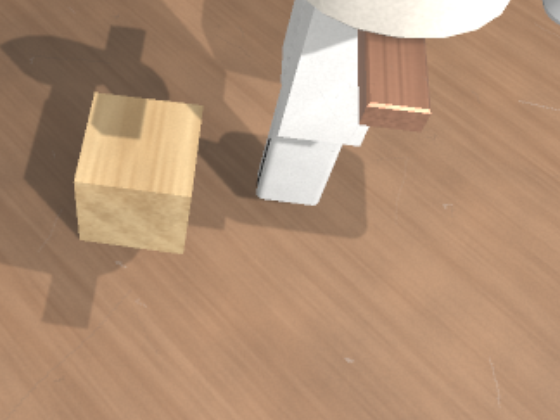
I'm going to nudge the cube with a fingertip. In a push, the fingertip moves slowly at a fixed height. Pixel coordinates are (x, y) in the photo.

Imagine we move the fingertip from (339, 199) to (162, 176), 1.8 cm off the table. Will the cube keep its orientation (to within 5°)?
Yes
